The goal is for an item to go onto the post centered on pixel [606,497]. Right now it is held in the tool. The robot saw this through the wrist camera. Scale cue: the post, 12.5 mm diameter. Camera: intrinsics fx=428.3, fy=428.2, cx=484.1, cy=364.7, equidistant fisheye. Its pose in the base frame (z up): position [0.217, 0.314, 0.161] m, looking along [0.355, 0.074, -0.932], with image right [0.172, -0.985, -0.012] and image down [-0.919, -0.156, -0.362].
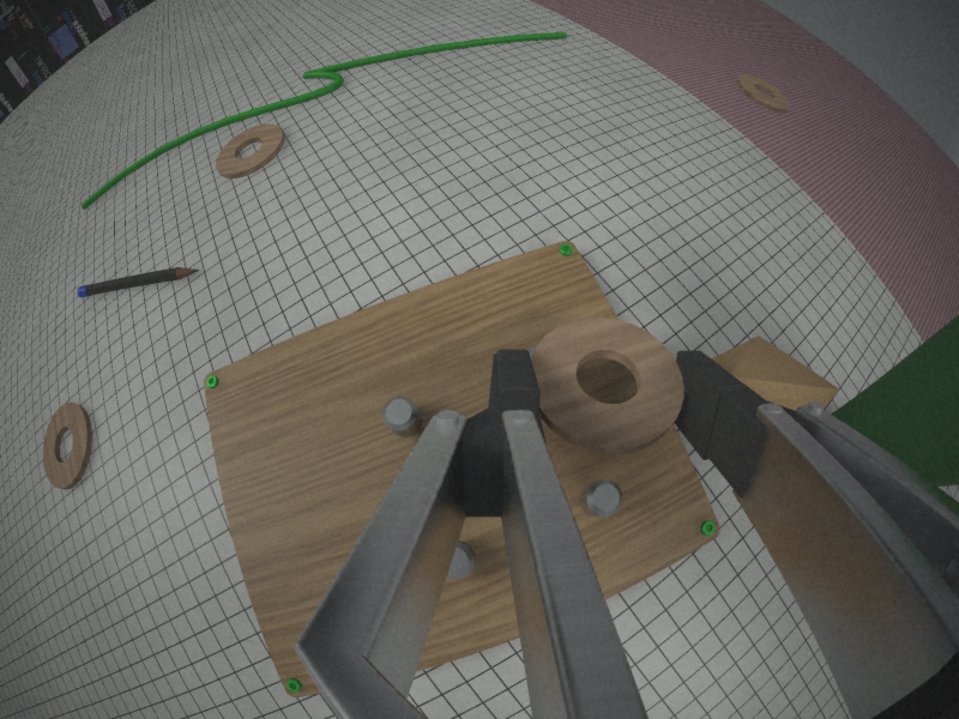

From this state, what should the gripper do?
Swing the item's rear end 16° toward the bottom of the picture, pivoting on its leading end. Shift the item 35.3 mm toward the bottom of the picture. Then slide it straight on.
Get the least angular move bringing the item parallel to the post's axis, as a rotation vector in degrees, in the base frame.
[4, -15, 0]
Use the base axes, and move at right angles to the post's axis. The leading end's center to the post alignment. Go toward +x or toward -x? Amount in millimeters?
34.6 mm -x
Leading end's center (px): (606, 383)
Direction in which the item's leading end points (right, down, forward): [0.04, 0.60, 0.80]
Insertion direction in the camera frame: [0.01, 0.36, 0.93]
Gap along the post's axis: 11.7 mm
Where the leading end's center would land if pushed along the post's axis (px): (597, 394)
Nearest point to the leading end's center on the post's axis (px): (616, 494)
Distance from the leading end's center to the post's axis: 35.3 mm
